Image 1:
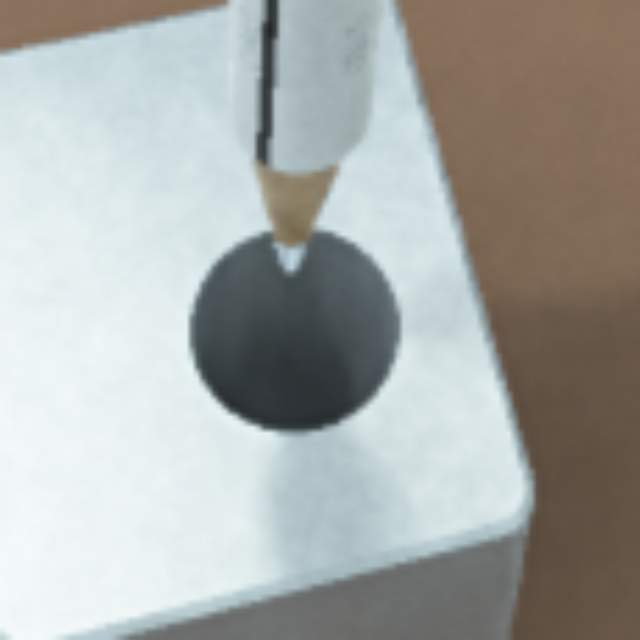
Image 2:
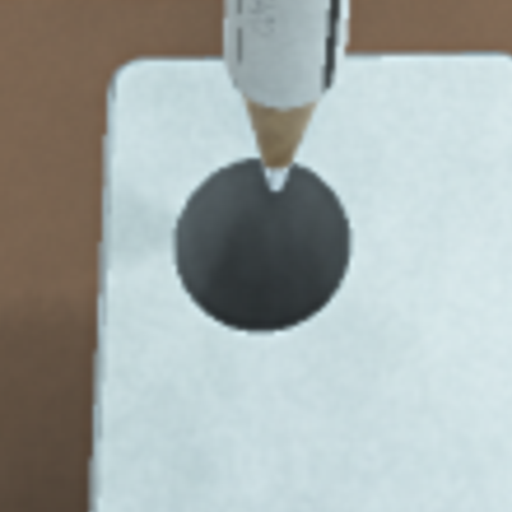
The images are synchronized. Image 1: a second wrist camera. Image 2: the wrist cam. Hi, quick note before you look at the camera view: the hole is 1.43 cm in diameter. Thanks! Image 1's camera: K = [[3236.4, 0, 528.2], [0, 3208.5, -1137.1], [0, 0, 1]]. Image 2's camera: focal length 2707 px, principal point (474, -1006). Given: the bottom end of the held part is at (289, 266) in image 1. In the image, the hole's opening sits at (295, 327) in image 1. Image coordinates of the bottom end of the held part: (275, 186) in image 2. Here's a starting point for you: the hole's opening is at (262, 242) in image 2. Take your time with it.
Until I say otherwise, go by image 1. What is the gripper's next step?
It's lined up and straight, so guide it straight in.
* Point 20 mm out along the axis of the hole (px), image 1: (305, 176)
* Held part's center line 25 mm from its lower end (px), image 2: (286, 16)
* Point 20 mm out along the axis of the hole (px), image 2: (270, 116)
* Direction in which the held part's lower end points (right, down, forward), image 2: [-0.08, 0.77, 0.63]
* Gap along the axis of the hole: 9 mm
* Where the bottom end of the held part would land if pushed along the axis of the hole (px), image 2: (271, 241)
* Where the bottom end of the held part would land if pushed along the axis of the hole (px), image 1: (285, 331)
